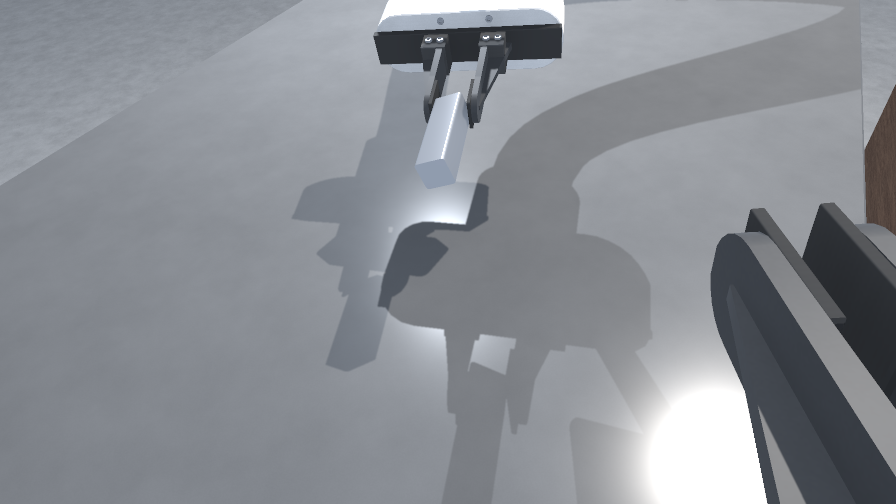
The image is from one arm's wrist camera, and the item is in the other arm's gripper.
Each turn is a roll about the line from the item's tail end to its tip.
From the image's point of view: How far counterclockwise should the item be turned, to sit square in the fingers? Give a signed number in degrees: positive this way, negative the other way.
-16
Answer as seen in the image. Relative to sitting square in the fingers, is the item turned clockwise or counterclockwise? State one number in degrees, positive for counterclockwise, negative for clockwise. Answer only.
16
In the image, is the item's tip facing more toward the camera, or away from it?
Toward
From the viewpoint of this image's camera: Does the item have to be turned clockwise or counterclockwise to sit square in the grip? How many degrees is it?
Clockwise, 16°
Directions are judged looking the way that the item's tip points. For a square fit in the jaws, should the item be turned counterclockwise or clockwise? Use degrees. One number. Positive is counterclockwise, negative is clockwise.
16
